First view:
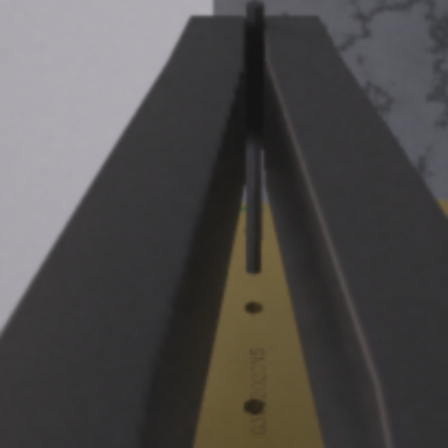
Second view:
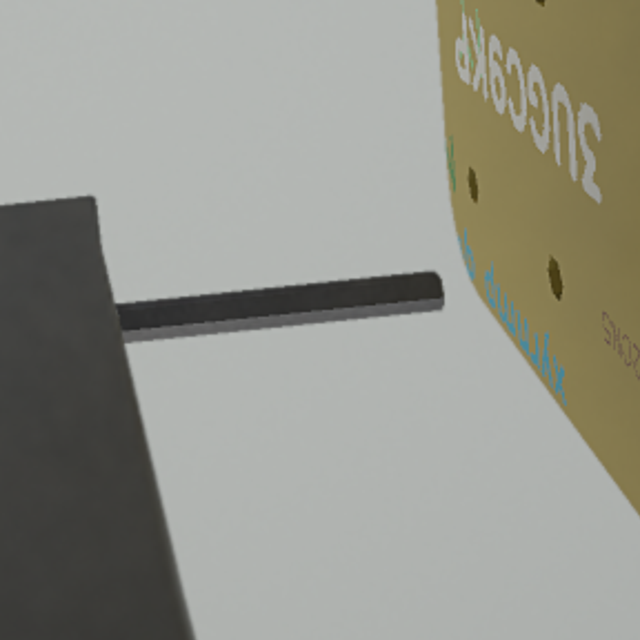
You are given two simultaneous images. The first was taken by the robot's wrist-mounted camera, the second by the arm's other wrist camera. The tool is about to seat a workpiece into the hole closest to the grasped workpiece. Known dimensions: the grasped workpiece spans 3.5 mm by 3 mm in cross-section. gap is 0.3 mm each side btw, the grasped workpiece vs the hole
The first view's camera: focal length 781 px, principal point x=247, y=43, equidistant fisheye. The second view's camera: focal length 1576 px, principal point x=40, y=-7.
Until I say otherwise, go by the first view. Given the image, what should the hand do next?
It's lined up and straight, so guide it straight in.
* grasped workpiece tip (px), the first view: x=253, y=270
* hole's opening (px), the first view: x=253, y=307
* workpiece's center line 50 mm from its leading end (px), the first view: x=254, y=28
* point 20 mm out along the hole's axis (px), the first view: x=253, y=228
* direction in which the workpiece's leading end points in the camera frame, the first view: [0.00, 0.92, 0.39]
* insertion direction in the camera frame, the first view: [0.00, 0.92, 0.39]
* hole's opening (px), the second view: x=555, y=278
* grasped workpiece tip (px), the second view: x=440, y=290
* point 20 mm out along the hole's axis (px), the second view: x=323, y=302
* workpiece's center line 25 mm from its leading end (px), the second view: x=152, y=320
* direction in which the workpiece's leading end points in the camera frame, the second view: [0.99, -0.11, -0.03]
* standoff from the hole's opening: 9.9 mm
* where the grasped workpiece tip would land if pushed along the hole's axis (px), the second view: x=555, y=278
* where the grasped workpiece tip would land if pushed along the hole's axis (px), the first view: x=253, y=307
